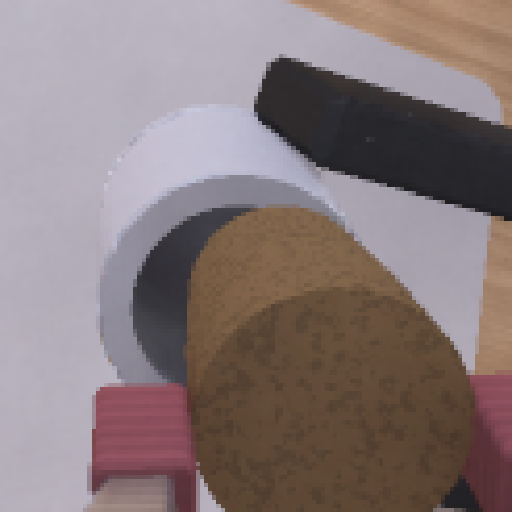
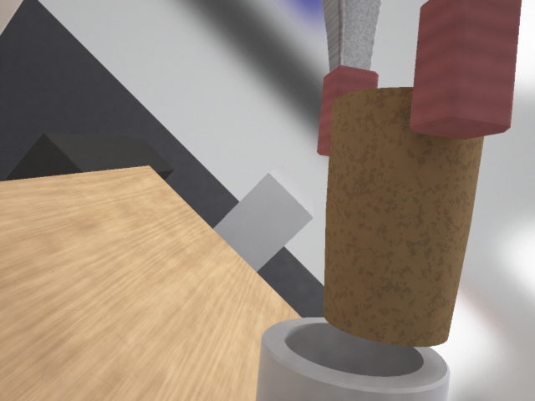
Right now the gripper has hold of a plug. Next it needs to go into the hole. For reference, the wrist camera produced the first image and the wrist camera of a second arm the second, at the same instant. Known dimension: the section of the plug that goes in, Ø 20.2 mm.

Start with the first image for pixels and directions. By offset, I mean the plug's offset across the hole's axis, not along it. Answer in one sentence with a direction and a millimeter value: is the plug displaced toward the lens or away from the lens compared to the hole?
It is displaced 2 mm toward the lens.

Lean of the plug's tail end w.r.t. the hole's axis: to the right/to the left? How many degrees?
0.7° right

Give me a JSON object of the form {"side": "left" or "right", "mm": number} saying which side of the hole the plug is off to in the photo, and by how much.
{"side": "right", "mm": 4}

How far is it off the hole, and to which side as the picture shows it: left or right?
4 mm to the right
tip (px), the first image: (279, 294)
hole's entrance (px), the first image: (237, 307)
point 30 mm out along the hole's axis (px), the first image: (268, 426)
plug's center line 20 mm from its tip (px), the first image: (310, 367)
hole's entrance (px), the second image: (351, 345)
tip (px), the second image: (383, 323)
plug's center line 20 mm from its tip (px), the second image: (397, 189)
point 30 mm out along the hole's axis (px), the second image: (369, 153)
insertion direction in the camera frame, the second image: [-0.09, 1.00, 0.00]
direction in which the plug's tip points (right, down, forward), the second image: [-0.10, 1.00, 0.02]
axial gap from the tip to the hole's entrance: 5 mm
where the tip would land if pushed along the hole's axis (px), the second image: (380, 354)
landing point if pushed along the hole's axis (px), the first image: (274, 279)
